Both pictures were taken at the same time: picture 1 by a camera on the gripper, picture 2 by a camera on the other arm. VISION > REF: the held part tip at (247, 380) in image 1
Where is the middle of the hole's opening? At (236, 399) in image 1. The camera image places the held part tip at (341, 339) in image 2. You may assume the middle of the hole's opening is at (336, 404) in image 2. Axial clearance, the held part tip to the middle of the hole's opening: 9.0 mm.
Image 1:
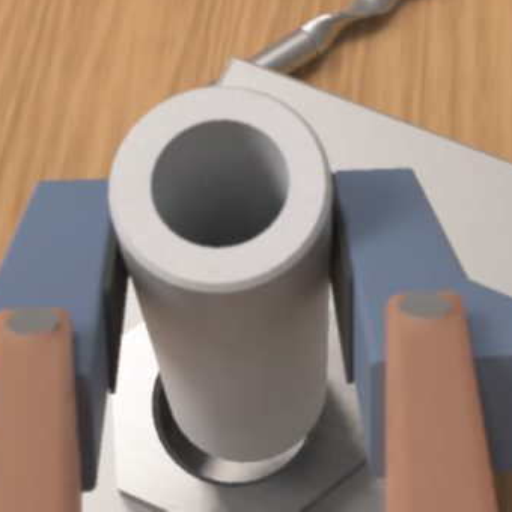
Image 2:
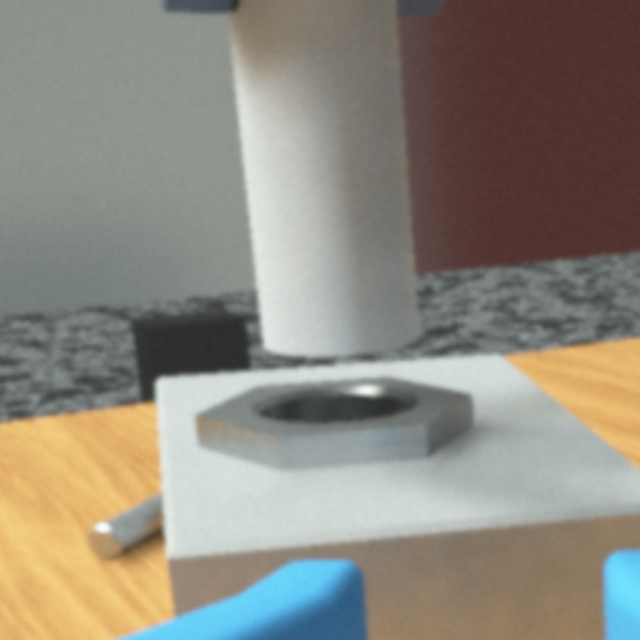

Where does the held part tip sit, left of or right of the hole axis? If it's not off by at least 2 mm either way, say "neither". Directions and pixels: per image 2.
neither
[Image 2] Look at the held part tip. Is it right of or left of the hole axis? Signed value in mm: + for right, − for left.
1
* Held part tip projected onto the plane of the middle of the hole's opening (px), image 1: (248, 399)
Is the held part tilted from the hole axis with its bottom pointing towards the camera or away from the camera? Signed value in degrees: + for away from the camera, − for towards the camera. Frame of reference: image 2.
1.3
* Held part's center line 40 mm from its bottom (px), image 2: (314, 38)
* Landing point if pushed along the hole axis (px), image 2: (346, 402)
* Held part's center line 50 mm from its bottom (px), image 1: (228, 246)
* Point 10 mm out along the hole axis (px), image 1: (234, 378)
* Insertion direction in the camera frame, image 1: [-0.02, 0.54, 0.84]
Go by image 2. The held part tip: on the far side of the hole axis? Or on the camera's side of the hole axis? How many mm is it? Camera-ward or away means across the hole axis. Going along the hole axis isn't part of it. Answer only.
Far side, 1 mm
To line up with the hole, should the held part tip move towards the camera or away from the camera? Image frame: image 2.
Towards
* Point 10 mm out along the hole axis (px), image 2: (331, 334)
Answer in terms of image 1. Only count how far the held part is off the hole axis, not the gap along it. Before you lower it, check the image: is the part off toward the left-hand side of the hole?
No
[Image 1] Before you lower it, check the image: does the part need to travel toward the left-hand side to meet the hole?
Yes
